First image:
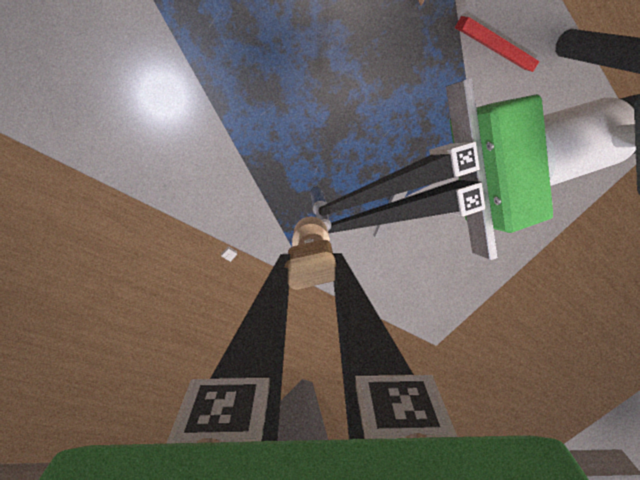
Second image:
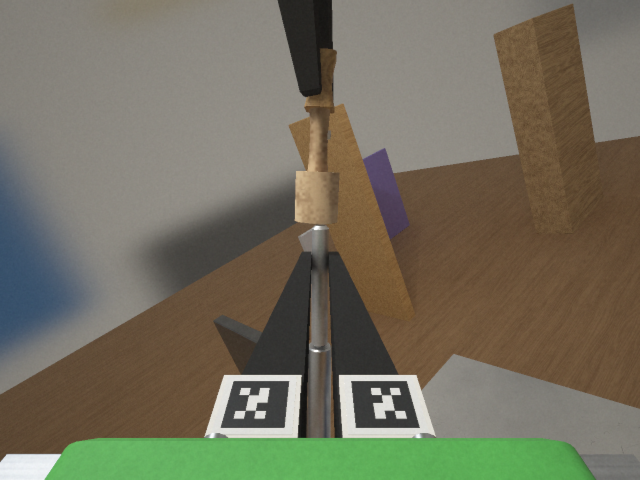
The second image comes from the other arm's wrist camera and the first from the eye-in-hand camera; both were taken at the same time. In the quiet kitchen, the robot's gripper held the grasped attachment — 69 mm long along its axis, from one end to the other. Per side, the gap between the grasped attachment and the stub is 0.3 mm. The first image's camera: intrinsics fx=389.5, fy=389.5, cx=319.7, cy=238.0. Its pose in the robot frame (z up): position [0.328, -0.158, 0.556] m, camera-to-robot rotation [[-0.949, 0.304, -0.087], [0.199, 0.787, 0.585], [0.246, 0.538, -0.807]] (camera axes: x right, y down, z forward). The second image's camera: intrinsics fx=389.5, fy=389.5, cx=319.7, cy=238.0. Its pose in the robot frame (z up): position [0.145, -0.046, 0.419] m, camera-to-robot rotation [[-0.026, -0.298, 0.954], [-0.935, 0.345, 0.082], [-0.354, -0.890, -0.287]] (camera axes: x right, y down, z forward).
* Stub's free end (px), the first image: x=324, y=225
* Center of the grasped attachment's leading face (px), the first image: x=310, y=233
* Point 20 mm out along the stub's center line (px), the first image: x=326, y=234
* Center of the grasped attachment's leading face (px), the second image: x=316, y=221
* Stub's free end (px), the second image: x=320, y=225
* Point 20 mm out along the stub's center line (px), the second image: x=320, y=177
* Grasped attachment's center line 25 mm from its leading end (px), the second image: x=318, y=164
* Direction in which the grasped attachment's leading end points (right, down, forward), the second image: [-0.04, 0.98, 0.17]
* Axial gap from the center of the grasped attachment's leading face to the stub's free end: 0.000 m
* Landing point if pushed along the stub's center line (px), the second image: x=316, y=222
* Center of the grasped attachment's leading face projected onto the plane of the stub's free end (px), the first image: x=310, y=233

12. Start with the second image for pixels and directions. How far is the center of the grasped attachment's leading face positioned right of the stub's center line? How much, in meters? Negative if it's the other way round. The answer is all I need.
-0.002

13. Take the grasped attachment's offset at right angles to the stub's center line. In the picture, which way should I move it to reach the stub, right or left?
right

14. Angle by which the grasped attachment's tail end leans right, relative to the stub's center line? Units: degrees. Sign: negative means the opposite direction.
+1.7

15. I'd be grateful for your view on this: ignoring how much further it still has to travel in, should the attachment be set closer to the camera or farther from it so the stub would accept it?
closer

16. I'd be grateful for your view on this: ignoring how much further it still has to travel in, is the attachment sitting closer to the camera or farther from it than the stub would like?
farther
